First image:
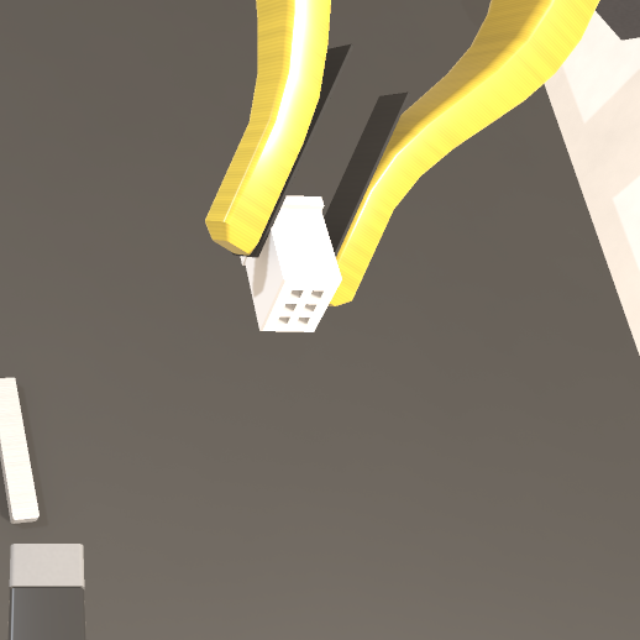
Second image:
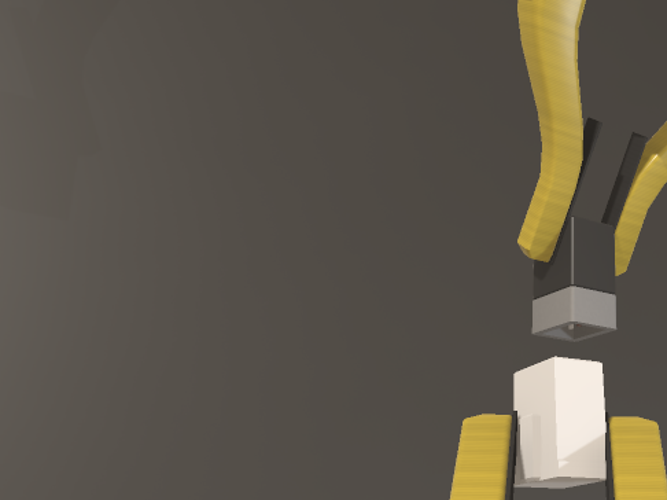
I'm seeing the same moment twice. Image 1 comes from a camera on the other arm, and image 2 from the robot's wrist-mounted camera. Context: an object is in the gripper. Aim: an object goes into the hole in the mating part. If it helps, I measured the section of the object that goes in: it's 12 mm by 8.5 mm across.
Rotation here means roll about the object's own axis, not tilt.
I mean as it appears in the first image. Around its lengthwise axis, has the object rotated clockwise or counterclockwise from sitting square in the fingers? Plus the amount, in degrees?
32° counterclockwise
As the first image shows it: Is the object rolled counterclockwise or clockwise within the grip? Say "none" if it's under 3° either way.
Counterclockwise
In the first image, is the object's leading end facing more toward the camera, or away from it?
Toward
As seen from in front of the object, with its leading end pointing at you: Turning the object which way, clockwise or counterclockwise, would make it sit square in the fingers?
Clockwise
